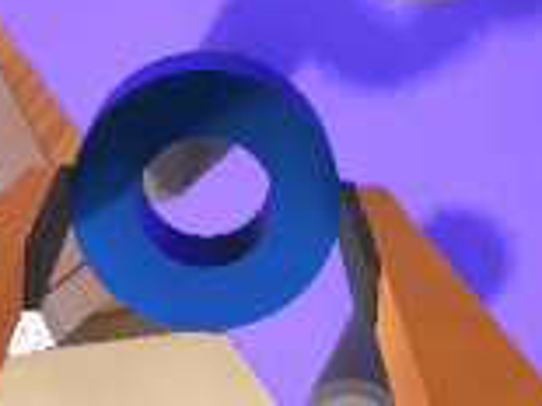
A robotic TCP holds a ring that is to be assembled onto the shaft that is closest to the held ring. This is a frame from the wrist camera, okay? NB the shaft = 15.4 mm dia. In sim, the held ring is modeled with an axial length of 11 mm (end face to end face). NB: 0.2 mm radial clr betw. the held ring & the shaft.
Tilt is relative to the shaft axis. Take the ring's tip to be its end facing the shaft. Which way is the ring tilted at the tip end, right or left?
Left
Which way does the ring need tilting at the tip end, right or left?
Right
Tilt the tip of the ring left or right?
Right
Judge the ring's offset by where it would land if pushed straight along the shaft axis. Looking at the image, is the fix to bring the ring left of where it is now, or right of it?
The fix is to bring it left.
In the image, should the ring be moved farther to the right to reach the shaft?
No
